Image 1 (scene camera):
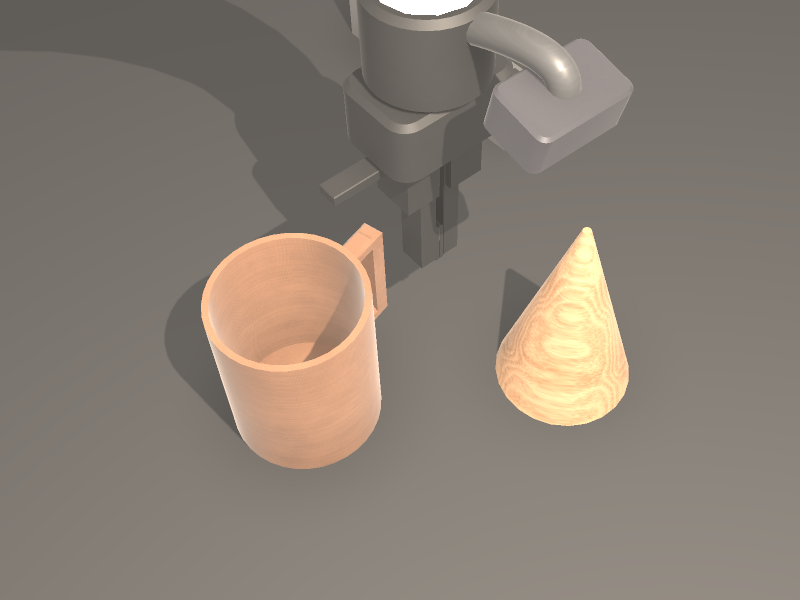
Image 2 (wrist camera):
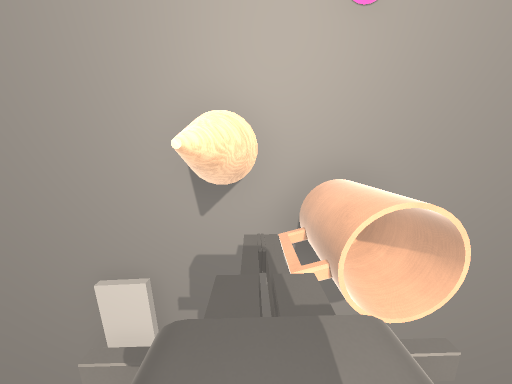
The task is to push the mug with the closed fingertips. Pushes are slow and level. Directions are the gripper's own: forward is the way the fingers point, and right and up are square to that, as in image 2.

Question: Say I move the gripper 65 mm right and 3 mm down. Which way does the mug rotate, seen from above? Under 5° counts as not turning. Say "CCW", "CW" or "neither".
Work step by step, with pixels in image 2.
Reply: The push goes from [260, 243] to [342, 245].
In image 2, it goes mostly right.
The center of mass is at [349, 232]. Projected to the push's height, it's at [366, 245].
The push's line passes through the center of mass.
Pushing right, through the center of mass, slides it with almost no turn.
Answer: neither
